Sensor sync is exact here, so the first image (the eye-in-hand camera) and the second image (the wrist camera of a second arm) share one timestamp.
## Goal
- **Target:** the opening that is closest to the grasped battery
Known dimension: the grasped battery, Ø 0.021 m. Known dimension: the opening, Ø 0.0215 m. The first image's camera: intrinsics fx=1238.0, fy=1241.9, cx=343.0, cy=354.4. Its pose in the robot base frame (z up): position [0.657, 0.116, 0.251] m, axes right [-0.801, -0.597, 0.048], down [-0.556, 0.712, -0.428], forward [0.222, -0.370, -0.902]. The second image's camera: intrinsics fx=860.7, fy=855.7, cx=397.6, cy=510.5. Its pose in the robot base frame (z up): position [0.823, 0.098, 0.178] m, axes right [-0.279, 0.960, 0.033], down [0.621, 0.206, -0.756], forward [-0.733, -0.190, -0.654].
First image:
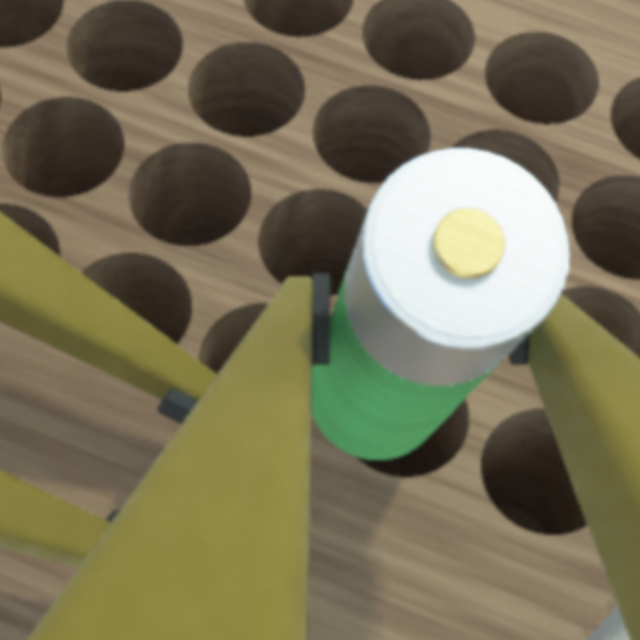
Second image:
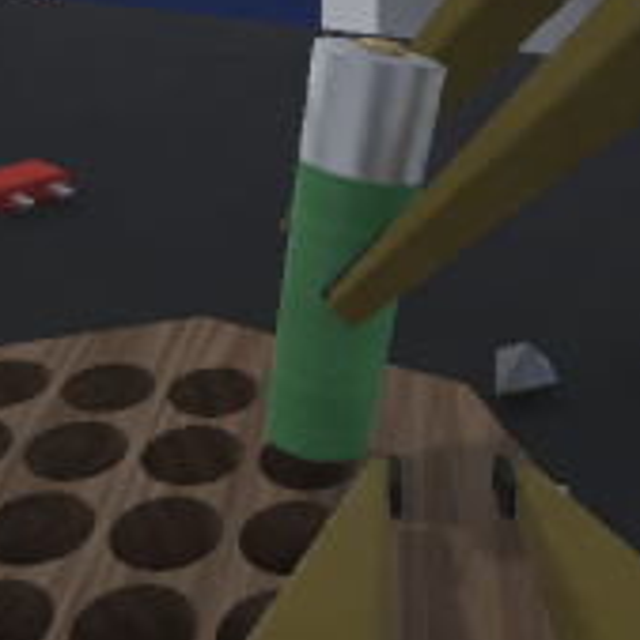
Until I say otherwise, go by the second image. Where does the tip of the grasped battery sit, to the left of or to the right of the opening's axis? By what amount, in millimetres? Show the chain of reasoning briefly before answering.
Tip at [316, 435], opening at [308, 458]
Gap along the axis ≈ 9.6 mm
Pushed straight in, it lands at [317, 473]
Its miss has a component of 8.4 px to the right
Scale that way ≈ 4.79 px/mm
Offset = 8.4 / 4.79 = 1.8 mm
Answer: right, 1.8 mm
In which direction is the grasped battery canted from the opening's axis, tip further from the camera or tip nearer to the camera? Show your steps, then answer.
If it were straight, the grasped battery would be seen about 54° from end-on
It's seen about 61° from end-on
Its back end leans 61 - 54 = 7° further from the camera, so its tip points nearer to the camera
Answer: nearer
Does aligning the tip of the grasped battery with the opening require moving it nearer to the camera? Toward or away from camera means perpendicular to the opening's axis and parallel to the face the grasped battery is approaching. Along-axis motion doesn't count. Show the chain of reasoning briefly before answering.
The second image: tip at [316, 435], opening at [308, 458]
The first image: tip at [375, 392], opening at [403, 414]
Let g be the gap along the axis, d the offset away from the second image's camera, and s the offset to the right in the second image
s ≈ 1.8 mm
In the second image it looks 4.6 mm out along the axis: 0.79 g + 0.61 d = 4.6
In the first image it looks -5.0 mm across the axis (right is positive): 1.0 d - 0.02 s = -5.0
Solving: g = 9.7 mm, d = -5.0 mm
Answer: no
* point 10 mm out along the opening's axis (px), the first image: [409, 389]
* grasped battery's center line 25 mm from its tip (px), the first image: [399, 353]
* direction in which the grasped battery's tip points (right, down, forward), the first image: [-0.11, 0.24, 0.96]
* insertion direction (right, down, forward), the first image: [-0.05, 0.43, 0.90]
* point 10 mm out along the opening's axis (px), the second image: [307, 420]
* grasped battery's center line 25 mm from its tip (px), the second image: [336, 319]
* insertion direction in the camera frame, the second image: [-0.03, 0.76, 0.65]
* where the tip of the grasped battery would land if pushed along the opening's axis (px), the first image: [371, 416]
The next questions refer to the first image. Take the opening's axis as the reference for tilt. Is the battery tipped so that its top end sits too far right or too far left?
right
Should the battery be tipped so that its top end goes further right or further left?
left
